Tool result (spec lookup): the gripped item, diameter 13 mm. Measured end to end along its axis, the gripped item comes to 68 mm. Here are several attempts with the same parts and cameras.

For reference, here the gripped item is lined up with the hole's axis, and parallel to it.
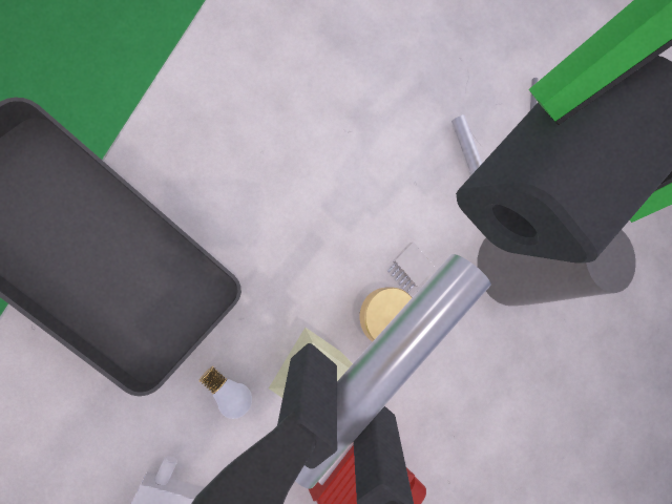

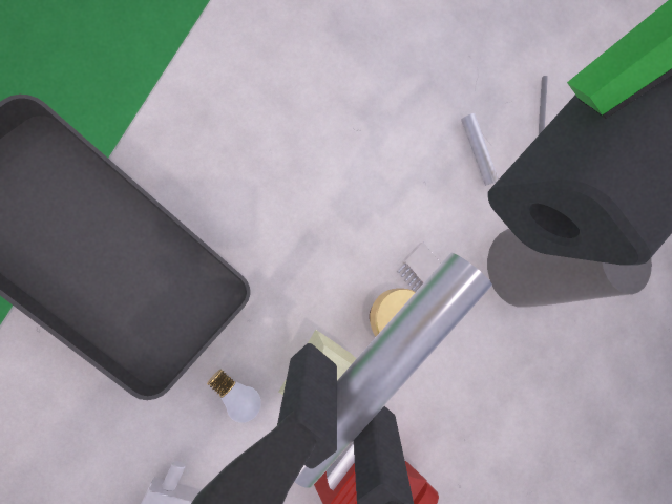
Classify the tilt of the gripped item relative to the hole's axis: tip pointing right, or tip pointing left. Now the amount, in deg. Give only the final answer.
0°
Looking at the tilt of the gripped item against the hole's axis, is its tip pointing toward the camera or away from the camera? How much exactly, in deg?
toward, 6°
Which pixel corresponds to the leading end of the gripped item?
x=470, y=269
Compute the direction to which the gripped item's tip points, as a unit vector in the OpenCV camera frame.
[0.66, -0.75, -0.04]

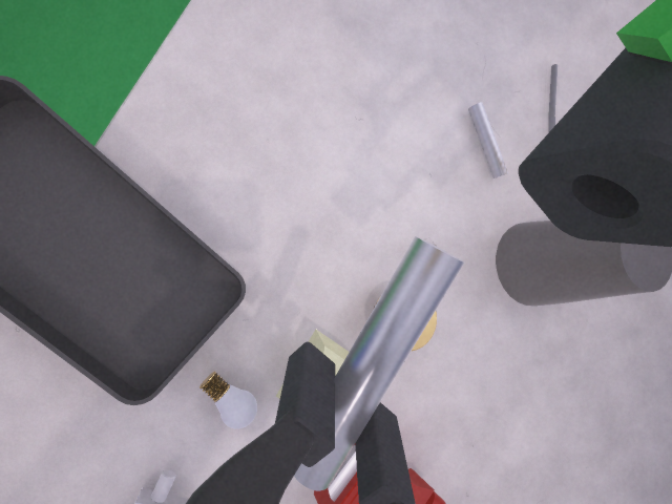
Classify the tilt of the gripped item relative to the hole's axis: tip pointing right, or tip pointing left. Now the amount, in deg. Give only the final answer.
left, 10°
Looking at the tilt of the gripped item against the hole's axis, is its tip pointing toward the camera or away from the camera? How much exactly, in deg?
toward, 18°
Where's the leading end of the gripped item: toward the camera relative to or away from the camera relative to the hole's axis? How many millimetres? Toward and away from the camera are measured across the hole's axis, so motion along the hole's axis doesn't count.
away, 4.9 mm
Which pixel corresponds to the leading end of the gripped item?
x=439, y=248
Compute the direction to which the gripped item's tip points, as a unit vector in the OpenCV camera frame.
[0.46, -0.87, -0.18]

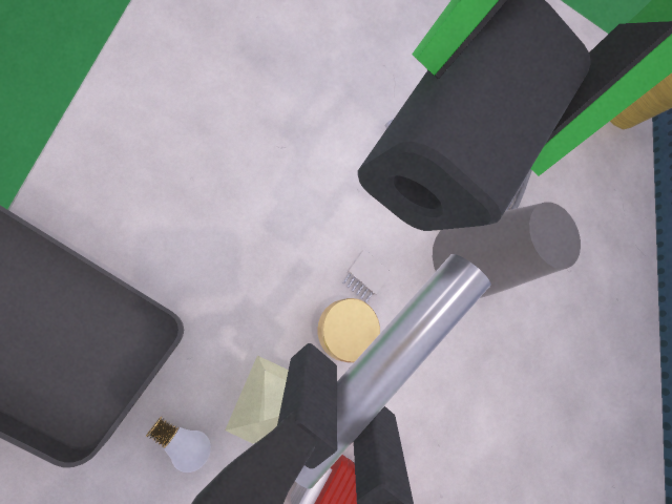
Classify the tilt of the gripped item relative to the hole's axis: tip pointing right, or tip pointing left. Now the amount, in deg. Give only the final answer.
right, 10°
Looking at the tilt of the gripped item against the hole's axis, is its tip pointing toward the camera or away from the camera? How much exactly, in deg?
toward, 3°
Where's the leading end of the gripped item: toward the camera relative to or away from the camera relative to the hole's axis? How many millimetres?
away, 14.8 mm
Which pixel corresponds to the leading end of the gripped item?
x=469, y=270
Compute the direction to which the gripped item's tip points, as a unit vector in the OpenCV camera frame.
[0.68, -0.73, 0.07]

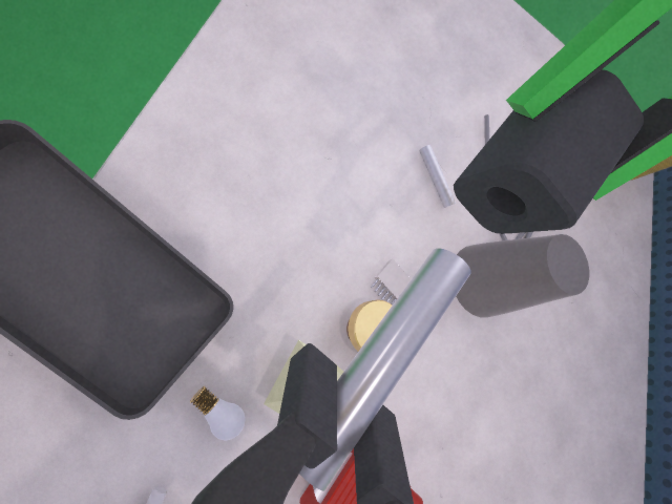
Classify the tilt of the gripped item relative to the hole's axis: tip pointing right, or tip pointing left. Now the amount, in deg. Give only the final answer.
left, 2°
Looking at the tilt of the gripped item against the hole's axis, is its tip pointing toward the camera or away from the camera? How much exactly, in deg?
away, 4°
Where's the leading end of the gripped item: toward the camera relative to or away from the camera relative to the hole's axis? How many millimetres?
toward, 5.2 mm
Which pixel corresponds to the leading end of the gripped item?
x=450, y=262
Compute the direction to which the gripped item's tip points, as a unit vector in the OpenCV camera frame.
[0.61, -0.74, 0.28]

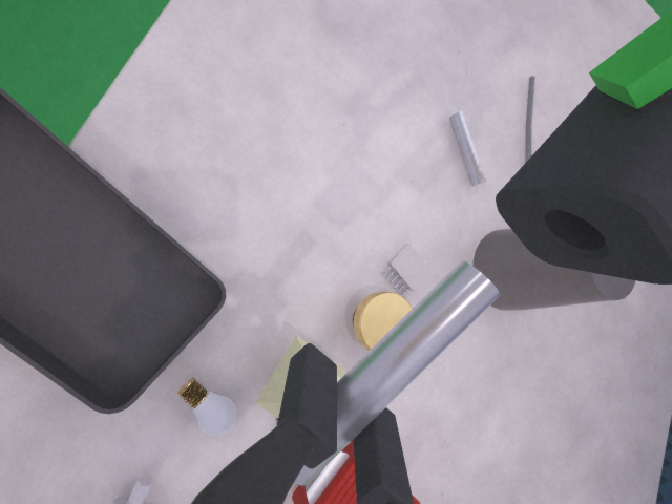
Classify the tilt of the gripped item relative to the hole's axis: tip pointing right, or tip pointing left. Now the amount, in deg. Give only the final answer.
right, 4°
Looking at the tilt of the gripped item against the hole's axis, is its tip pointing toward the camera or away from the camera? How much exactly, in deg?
toward, 5°
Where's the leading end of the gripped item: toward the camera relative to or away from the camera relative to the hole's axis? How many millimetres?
away, 11.4 mm
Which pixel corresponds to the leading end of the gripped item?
x=479, y=278
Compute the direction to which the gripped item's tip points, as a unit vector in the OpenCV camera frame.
[0.71, -0.70, -0.01]
